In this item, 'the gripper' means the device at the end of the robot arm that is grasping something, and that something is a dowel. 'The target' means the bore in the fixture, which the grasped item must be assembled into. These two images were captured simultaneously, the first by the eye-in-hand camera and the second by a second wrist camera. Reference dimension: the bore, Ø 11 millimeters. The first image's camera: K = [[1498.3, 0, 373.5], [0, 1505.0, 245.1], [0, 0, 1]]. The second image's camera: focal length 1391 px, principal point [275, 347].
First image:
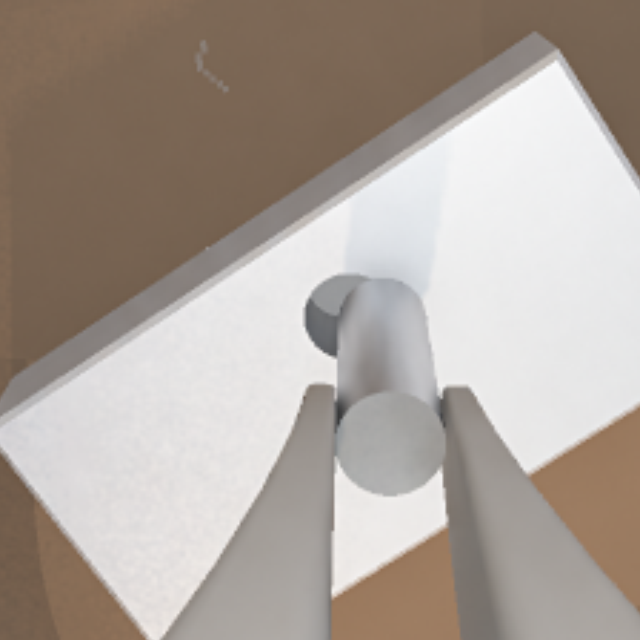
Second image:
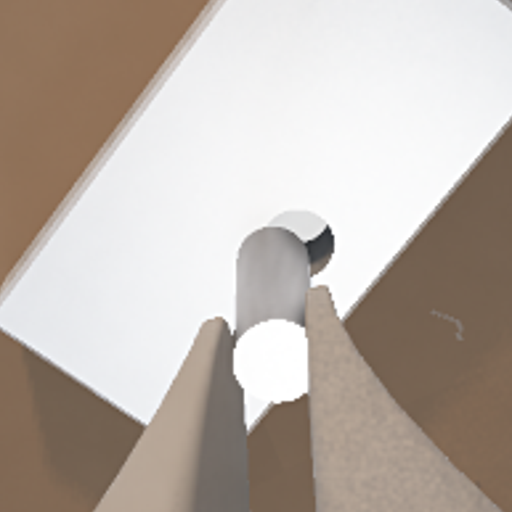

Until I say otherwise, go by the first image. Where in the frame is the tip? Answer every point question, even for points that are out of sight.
[382, 320]
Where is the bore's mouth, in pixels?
[348, 316]
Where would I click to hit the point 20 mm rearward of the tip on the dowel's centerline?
[386, 375]
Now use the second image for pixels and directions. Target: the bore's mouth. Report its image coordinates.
[297, 244]
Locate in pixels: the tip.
[272, 260]
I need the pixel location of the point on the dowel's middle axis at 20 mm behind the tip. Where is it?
[274, 307]
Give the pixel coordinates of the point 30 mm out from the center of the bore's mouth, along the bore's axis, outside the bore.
[300, 317]
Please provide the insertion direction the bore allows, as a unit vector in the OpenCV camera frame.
[0.01, -0.38, 0.93]
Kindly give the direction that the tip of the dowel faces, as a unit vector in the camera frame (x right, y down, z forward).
[-0.01, -0.37, 0.93]
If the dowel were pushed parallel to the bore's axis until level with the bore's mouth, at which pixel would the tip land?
[272, 255]
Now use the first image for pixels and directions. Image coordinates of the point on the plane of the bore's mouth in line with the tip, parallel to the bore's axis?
[381, 313]
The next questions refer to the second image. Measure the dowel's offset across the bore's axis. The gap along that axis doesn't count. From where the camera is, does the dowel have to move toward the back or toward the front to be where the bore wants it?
front
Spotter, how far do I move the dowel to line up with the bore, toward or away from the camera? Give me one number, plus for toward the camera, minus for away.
+1.6 mm
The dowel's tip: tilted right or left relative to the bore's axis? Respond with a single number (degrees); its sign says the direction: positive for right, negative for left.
-1
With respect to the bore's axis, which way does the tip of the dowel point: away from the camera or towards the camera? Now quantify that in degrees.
1 deg away
